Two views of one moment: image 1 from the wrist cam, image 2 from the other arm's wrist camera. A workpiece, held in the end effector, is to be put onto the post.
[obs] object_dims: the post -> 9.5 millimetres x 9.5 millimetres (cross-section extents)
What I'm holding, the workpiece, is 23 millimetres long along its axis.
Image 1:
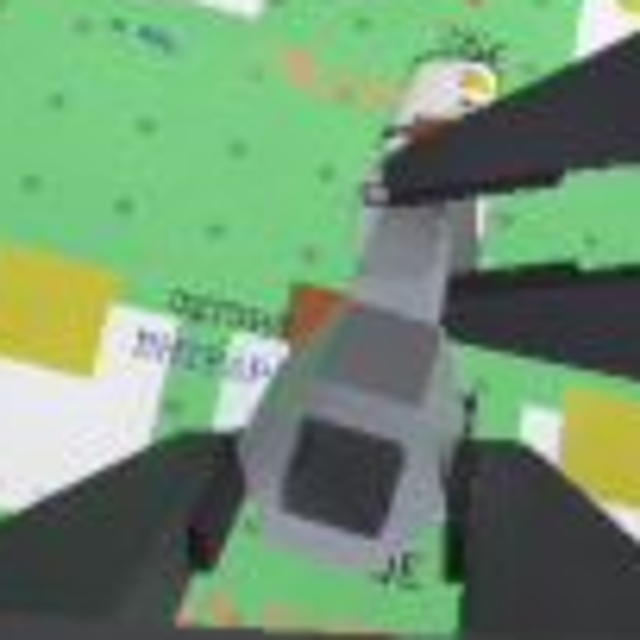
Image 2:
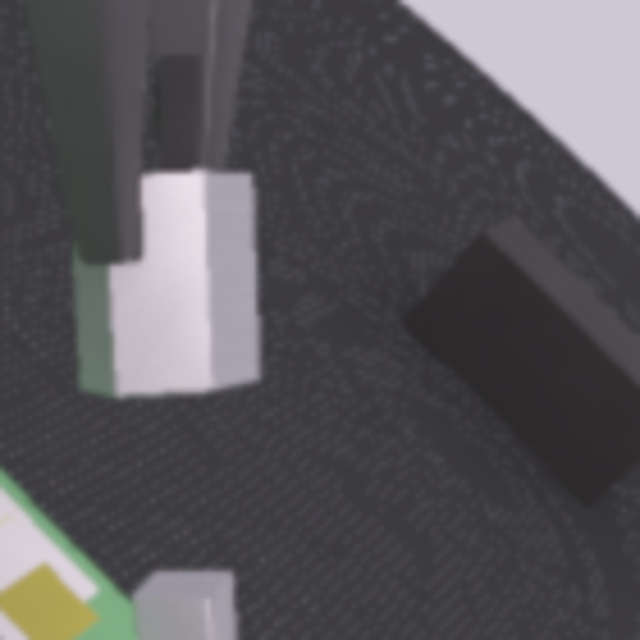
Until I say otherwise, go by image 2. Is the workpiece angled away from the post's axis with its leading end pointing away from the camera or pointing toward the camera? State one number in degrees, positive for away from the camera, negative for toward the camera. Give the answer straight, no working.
-2
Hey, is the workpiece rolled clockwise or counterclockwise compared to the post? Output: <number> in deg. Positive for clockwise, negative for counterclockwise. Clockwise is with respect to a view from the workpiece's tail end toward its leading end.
16
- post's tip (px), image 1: [392, 318]
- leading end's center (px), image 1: [373, 388]
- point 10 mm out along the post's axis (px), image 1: [385, 346]
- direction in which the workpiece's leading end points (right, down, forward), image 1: [0.02, -0.26, 0.97]
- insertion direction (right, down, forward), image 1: [-0.02, -0.25, 0.97]
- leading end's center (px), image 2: [169, 385]
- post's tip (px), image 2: [183, 584]
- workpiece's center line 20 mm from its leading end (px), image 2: [161, 205]
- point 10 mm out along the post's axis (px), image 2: [177, 499]
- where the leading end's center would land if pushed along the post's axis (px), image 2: [183, 583]
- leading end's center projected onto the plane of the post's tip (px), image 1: [392, 318]
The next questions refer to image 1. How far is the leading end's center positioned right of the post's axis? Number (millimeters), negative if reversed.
0
